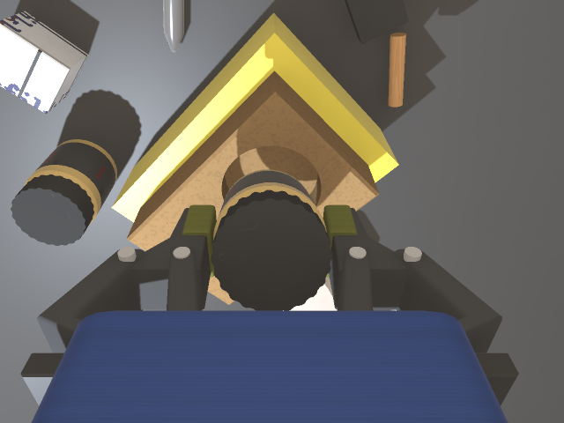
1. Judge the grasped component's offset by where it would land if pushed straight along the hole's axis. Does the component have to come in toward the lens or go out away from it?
in

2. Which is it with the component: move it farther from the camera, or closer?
Move it closer to the camera, 4.6 mm.

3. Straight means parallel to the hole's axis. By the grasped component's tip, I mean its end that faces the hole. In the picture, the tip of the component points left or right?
left

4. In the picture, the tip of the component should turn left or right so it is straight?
right

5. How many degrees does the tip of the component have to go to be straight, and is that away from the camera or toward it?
21°, toward the camera

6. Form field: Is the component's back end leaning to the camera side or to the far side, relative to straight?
The back end leans 21° to the camera side.

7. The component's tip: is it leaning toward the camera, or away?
away

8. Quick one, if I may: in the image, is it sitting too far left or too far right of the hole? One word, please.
left
